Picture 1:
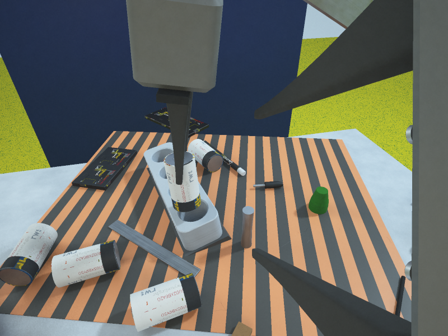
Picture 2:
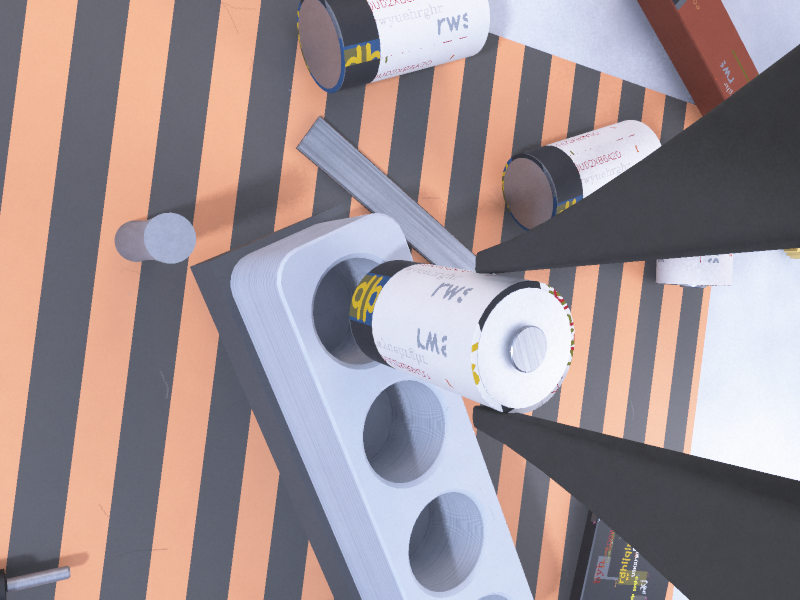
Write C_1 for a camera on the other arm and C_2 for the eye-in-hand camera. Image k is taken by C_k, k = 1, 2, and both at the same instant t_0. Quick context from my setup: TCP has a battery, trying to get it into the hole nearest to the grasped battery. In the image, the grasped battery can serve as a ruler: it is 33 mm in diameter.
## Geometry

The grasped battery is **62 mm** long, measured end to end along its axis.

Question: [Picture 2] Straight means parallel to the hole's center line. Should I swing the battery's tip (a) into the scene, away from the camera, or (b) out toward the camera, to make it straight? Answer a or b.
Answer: b
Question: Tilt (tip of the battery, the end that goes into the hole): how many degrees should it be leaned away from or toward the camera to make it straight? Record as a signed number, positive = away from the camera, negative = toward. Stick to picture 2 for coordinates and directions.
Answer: -4°
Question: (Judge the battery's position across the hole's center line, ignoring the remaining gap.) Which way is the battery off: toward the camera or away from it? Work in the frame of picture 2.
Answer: Away from the camera, 4.6 mm.
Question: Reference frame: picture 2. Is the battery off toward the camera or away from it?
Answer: away
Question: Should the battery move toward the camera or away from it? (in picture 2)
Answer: toward
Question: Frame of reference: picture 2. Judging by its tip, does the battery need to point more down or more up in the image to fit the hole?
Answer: down
